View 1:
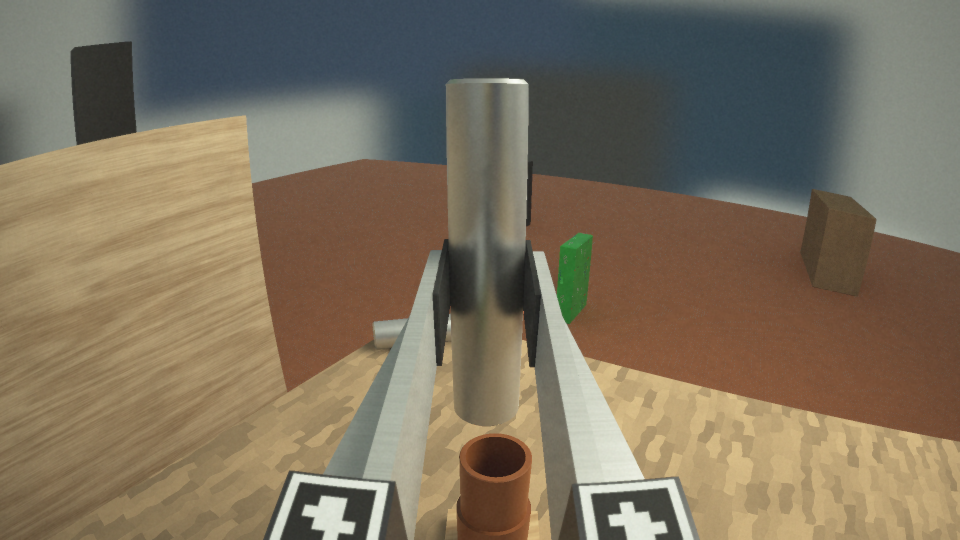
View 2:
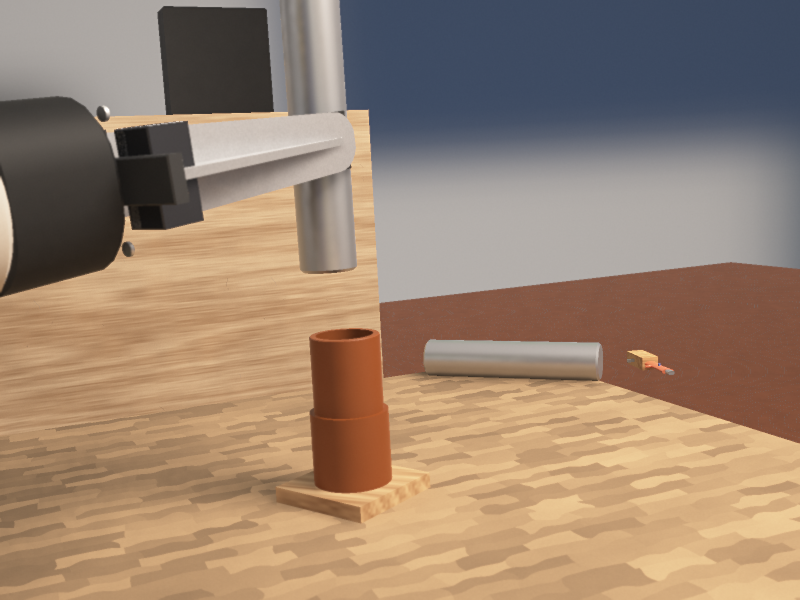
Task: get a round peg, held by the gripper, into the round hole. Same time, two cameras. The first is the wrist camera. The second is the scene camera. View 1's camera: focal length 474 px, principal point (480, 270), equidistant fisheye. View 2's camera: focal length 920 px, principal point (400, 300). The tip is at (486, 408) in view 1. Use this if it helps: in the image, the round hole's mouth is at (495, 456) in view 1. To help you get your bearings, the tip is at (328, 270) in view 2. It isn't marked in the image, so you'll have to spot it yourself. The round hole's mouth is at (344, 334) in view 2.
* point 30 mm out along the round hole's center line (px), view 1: (497, 400)
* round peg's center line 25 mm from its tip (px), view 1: (486, 353)
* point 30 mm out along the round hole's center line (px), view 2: (340, 266)
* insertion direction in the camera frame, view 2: [0.05, 0.99, 0.14]
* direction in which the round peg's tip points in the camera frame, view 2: [0.06, 0.99, 0.14]
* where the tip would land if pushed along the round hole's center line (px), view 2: (332, 334)
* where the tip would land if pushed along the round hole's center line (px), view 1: (485, 460)
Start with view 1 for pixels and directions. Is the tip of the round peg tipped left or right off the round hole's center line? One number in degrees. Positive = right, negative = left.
1
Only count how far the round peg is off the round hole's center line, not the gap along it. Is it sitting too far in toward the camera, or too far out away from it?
Too far in toward the camera
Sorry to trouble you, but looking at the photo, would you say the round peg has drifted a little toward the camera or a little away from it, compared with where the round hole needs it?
toward
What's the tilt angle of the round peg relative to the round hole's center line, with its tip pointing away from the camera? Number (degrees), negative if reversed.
0
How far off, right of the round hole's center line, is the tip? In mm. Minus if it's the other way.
-4.3
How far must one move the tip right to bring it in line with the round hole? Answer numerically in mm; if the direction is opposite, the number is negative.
4.3
